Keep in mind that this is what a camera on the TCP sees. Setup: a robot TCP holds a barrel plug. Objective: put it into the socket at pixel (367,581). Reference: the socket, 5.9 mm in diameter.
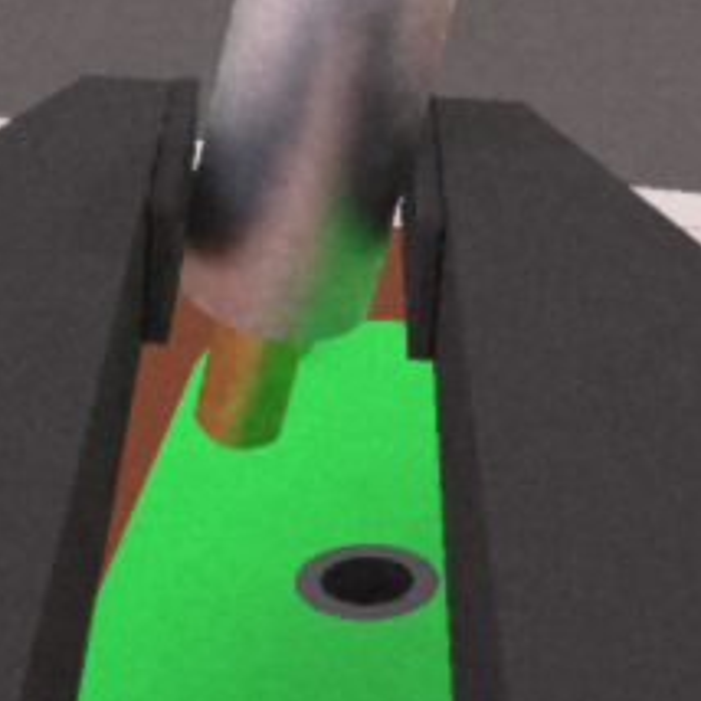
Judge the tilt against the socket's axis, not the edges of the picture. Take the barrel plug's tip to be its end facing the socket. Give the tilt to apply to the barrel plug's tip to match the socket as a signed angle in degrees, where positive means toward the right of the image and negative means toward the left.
+13.9°
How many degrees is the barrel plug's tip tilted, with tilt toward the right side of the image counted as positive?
-13.9°
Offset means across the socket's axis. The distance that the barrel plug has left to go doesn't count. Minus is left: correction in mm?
7.9 mm
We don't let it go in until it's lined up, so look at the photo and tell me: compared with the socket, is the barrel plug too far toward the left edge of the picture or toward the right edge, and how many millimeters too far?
Toward the left edge, 7.9 mm
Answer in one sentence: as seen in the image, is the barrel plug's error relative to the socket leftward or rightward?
Its error is leftward.
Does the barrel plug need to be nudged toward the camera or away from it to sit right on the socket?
Away from it
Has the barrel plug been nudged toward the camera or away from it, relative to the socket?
Toward it
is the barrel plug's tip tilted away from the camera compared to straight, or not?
yes
